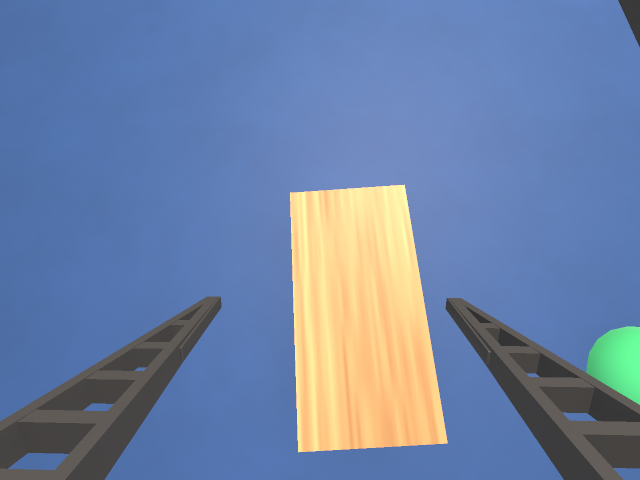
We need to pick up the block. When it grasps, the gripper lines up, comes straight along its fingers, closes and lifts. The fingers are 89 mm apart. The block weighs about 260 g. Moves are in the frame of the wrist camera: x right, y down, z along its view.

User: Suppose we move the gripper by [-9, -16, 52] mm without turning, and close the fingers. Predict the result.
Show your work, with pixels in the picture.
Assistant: Open fingertips: [233, 256] and [391, 256]
Their height above the table: 38 mm
Way in: a finger hits the block at [414, 285].
Answer: A finger hits the block on the way in.

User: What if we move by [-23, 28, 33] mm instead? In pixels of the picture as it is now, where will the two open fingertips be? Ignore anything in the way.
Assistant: [196, 343] and [373, 345]

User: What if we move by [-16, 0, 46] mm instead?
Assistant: [218, 285] and [382, 286]
